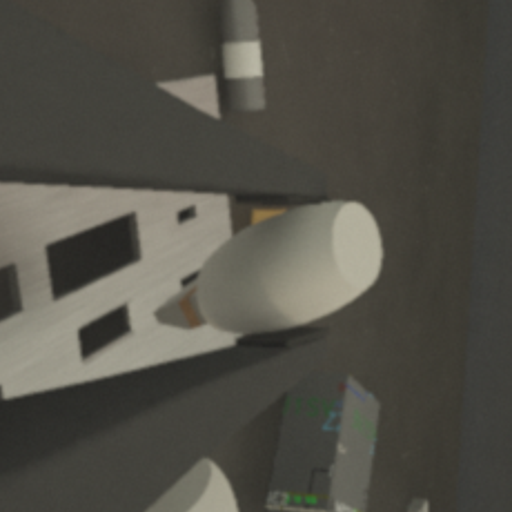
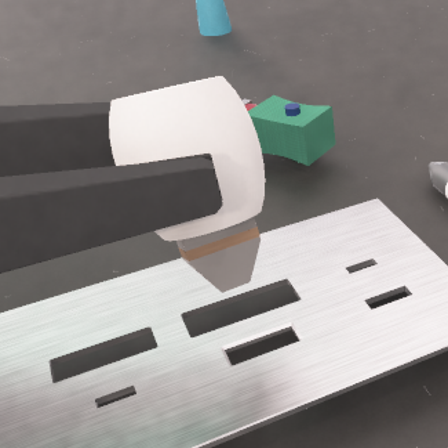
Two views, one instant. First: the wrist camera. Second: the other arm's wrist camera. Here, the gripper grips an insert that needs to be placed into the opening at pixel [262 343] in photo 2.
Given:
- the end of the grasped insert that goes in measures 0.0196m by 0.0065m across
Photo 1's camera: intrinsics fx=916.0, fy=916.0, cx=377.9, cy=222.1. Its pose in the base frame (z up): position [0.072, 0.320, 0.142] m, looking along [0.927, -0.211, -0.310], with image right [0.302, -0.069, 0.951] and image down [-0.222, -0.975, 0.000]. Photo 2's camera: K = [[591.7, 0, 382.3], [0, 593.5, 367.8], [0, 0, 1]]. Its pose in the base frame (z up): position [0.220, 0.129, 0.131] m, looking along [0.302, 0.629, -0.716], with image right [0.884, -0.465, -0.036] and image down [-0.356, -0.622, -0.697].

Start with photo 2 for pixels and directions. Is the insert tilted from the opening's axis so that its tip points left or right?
right

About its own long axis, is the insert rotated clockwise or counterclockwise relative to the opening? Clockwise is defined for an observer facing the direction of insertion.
counterclockwise

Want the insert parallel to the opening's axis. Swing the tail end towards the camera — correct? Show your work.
If it were straight, the insert would be seen about 54° from end-on
It's seen about 72° from end-on
Its tail end leans 72 - 54 = 18° away from the camera, so its tip points towards the camera
Final answer: yes

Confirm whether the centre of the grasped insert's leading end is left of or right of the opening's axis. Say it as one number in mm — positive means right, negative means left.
-3.3

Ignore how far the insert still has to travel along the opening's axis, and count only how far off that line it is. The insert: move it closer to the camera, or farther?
Closer

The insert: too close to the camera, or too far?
Too far

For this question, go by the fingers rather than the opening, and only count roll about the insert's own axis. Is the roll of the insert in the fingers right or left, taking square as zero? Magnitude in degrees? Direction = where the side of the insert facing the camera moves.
right, 21°
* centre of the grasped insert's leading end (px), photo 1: [164, 310]
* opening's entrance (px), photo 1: [108, 331]
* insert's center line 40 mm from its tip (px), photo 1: [319, 257]
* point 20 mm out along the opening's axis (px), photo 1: [185, 334]
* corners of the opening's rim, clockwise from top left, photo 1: [79, 330], [130, 302], [134, 331], [83, 362]
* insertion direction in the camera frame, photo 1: [-0.95, 0.00, 0.31]
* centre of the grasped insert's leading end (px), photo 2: [234, 286]
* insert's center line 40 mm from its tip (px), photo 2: [182, 130]
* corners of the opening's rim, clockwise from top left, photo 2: [223, 347], [290, 323], [300, 338], [231, 364]
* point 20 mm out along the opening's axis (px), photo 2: [248, 287]
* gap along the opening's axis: 16.9 mm
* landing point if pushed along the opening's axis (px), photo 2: [247, 332]
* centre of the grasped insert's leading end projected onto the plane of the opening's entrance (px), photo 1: [98, 307]

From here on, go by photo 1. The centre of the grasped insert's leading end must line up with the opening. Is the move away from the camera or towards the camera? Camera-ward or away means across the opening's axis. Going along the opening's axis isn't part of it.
away

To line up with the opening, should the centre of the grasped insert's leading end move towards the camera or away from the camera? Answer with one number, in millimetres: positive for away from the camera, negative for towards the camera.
4.3
